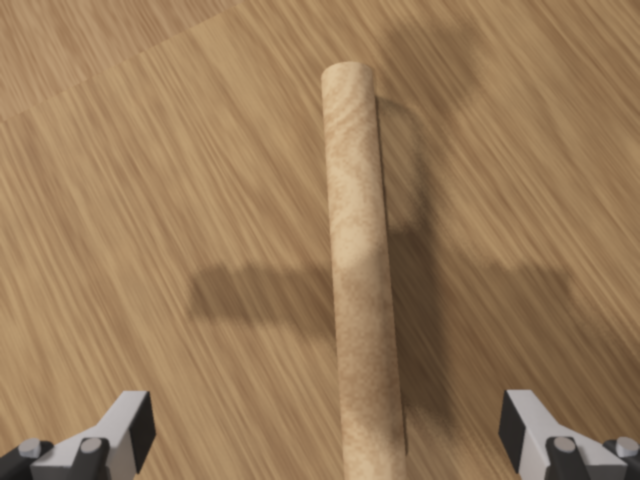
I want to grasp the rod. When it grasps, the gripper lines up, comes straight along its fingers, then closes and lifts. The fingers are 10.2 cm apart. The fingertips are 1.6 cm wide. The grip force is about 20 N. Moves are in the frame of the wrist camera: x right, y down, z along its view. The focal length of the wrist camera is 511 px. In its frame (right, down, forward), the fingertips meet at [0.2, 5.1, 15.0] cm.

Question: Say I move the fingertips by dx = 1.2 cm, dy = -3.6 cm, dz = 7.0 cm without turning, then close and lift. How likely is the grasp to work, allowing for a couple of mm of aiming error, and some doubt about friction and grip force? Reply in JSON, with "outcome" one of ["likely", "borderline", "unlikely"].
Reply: {"outcome": "unlikely"}

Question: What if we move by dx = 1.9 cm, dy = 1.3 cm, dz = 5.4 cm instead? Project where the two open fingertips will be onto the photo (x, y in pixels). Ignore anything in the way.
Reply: [245, 399] and [501, 398]

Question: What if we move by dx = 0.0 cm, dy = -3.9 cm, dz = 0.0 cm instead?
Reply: [153, 281] and [500, 279]

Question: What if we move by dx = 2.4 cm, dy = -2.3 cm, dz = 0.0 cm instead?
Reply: [235, 333] and [583, 332]

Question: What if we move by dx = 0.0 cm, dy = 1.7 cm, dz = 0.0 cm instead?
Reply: [153, 470] and [500, 470]
